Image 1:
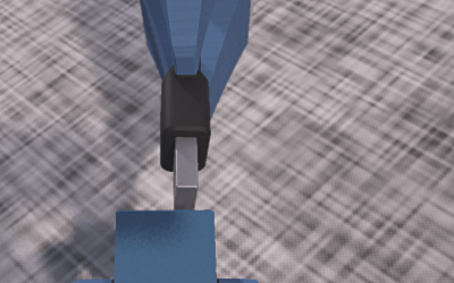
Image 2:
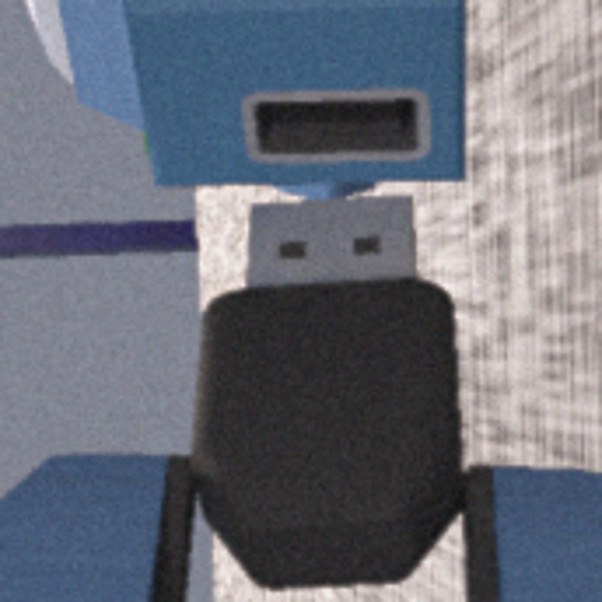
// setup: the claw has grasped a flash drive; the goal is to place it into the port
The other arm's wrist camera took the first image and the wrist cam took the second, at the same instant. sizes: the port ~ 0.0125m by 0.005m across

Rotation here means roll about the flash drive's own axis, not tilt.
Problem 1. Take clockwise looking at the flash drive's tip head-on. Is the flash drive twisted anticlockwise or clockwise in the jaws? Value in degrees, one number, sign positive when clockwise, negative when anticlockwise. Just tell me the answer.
7
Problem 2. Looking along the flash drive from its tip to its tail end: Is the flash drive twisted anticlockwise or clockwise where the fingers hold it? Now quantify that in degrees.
7° clockwise
